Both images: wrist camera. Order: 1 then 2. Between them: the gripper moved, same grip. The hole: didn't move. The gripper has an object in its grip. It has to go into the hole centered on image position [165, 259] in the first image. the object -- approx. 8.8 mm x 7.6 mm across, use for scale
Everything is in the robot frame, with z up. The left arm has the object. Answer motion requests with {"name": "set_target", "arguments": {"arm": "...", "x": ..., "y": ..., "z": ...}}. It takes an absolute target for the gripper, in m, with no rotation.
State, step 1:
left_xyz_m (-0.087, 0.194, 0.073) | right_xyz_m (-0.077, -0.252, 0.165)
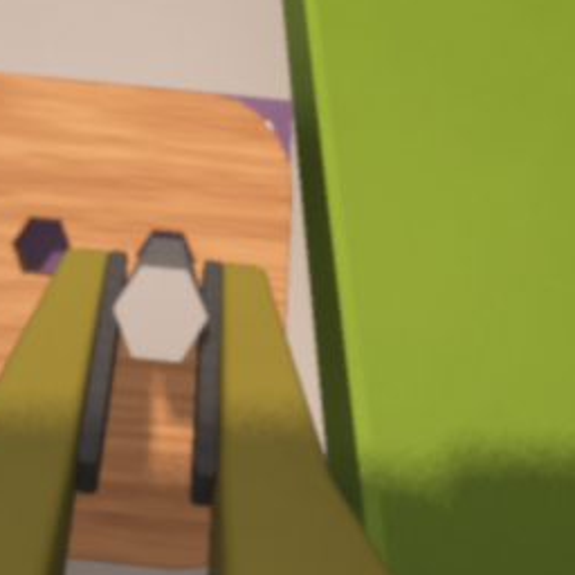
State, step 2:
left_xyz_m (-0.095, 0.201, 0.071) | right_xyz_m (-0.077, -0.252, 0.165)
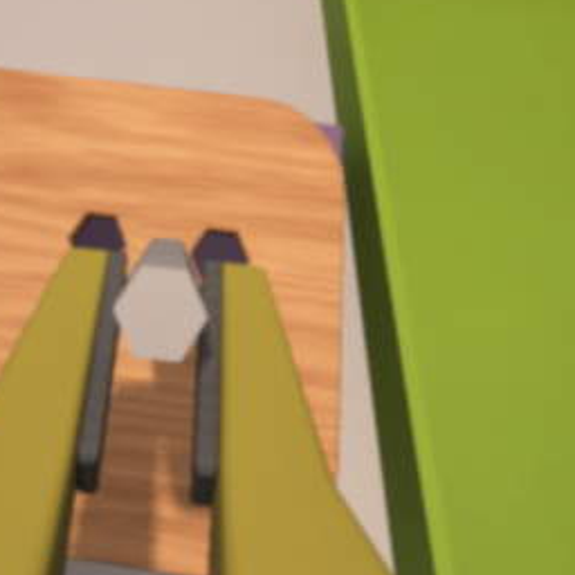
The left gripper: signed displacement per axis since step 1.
(-0.008, 0.007, -0.002)
